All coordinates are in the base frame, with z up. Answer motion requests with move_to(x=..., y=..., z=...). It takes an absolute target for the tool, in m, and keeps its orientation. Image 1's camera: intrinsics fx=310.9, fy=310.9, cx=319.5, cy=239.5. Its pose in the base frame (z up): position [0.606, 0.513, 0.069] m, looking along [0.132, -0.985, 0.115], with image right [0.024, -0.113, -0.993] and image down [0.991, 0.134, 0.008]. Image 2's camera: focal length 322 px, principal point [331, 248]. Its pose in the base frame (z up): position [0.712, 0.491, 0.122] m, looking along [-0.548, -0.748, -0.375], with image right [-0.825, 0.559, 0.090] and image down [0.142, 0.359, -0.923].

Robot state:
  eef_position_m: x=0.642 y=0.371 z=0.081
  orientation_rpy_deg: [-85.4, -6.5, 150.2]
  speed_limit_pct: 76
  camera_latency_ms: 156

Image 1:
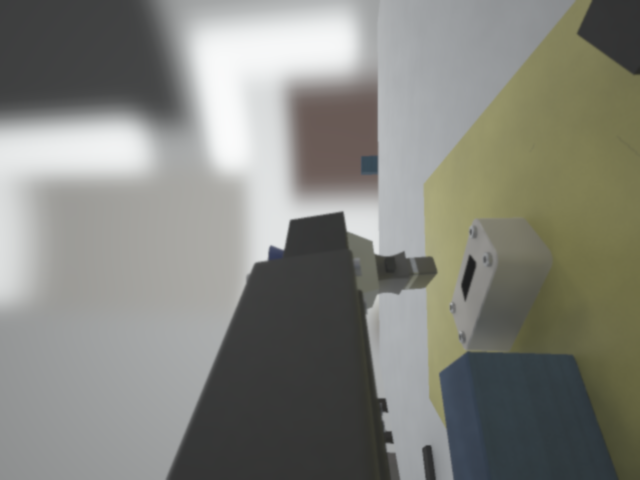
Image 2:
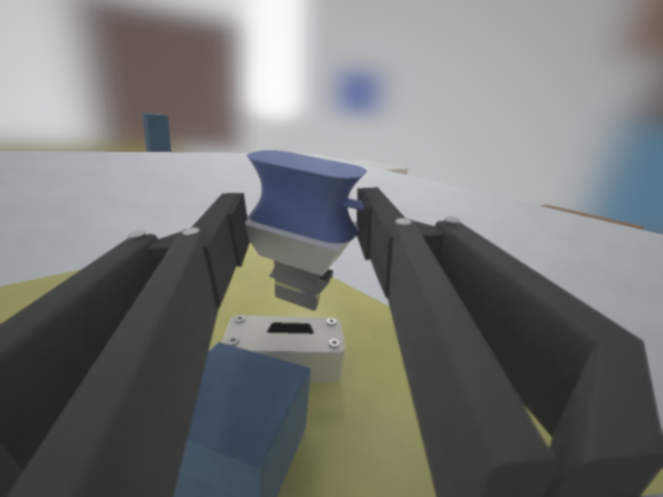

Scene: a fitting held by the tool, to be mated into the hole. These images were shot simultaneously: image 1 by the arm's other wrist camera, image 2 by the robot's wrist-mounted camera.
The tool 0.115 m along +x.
move_to(x=0.757, y=0.371, z=0.081)
